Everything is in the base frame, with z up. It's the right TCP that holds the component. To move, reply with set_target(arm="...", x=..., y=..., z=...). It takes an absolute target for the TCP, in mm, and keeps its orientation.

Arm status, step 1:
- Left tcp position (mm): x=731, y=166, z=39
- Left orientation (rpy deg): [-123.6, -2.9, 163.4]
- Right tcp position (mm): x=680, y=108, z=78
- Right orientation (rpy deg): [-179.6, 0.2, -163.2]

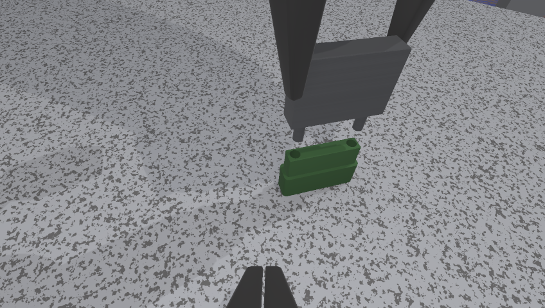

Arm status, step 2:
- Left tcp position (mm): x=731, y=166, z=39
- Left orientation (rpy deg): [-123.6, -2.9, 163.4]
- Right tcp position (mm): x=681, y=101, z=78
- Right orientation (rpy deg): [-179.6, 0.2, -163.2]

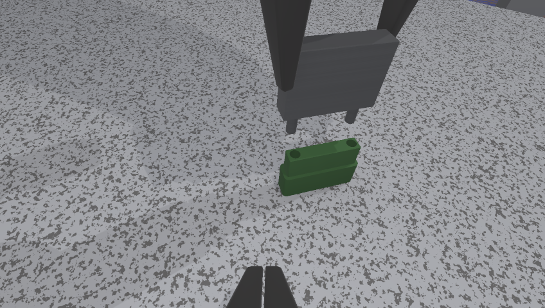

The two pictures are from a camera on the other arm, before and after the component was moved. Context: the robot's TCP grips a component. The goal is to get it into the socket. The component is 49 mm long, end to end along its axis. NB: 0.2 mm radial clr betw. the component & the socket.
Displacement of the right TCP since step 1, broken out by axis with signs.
x=1, y=-7, z=0
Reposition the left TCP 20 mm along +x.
set_target(arm="left", x=751, y=166, z=39)
